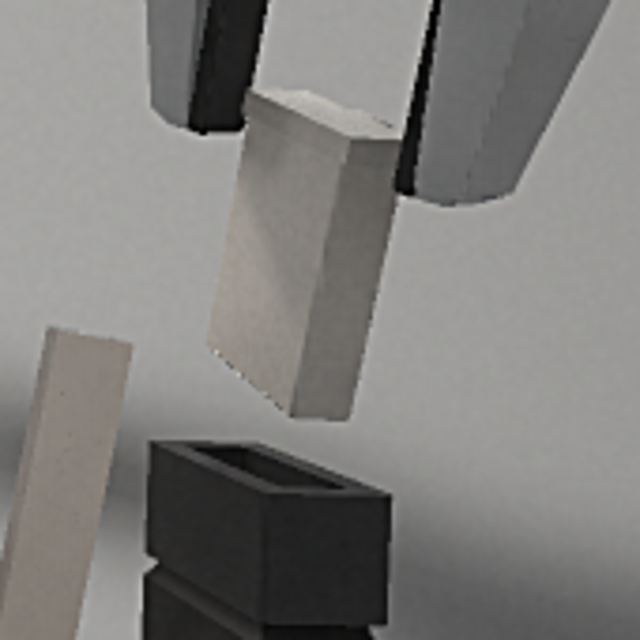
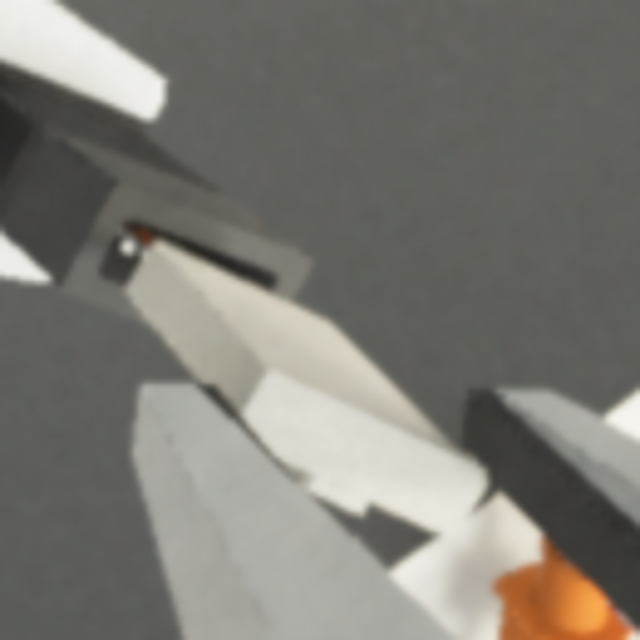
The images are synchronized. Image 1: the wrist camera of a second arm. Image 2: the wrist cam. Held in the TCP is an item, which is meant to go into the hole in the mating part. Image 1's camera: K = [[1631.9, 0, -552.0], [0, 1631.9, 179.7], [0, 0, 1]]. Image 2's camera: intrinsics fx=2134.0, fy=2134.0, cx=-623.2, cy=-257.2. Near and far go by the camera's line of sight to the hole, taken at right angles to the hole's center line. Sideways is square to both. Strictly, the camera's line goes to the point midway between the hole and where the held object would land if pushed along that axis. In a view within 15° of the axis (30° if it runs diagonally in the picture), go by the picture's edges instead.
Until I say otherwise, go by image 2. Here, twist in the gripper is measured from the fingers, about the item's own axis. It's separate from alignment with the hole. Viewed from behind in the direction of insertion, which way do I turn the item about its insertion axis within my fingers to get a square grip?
Anticlockwise
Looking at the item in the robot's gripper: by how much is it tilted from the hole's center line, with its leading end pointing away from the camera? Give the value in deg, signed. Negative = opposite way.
13
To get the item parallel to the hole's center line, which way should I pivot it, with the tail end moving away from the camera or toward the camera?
away
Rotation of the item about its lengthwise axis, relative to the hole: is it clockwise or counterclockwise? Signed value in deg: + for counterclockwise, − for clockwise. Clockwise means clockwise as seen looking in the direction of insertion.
-1
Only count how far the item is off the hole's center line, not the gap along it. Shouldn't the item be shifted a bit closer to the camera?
No
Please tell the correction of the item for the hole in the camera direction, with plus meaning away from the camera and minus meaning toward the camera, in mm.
+2.1 mm
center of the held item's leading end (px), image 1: [272, 382]
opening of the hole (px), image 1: [261, 465]
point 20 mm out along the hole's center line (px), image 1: [272, 212]
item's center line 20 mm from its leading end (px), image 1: [323, 131]
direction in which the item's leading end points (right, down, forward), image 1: [-0.05, 0.96, 0.27]
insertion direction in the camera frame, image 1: [-0.03, 1.00, 0.03]
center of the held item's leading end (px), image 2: [226, 306]
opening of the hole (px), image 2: [189, 275]
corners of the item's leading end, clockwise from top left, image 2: [152, 238], [330, 322], [299, 373], [122, 291]
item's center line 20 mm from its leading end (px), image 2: [351, 443]
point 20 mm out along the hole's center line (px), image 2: [362, 416]
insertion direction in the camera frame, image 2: [-0.23, -0.25, 0.94]
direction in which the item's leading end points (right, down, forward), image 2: [-0.01, -0.18, 0.98]
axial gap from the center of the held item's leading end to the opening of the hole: 6.9 mm
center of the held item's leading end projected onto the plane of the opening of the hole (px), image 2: [171, 261]
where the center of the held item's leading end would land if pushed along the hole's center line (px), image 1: [269, 471]
